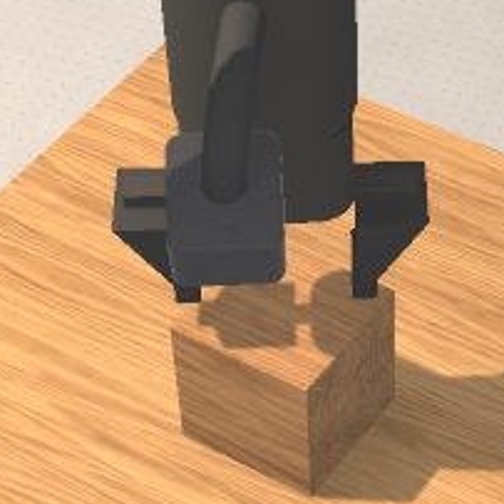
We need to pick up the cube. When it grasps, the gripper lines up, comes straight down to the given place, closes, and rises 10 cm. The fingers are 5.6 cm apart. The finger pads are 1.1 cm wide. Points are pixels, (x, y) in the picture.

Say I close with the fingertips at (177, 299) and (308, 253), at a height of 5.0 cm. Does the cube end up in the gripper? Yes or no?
No
